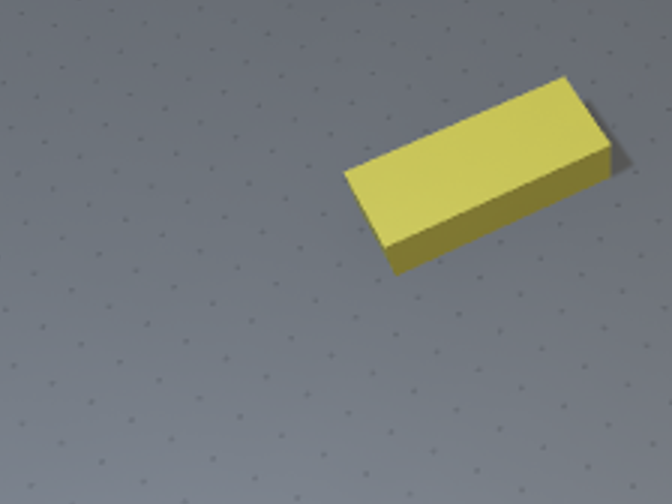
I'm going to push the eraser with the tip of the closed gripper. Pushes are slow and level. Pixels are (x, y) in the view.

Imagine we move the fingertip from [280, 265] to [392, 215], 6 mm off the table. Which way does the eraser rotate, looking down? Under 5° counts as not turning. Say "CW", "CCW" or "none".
none
